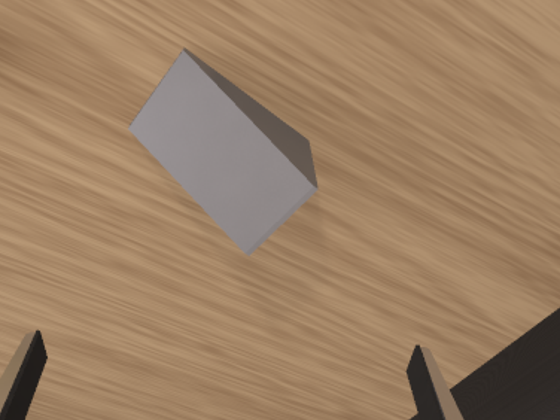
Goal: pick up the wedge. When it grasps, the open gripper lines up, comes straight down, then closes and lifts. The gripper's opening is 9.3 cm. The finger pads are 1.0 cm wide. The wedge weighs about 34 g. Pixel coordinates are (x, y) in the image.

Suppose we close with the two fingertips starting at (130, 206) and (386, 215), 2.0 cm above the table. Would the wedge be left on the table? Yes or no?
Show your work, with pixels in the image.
Way in: clear.
The fingers overlap it by 1.3 cm from their tips.
They meet a corner or a slope.
That's too steep for friction to hold.
Answer: Yes
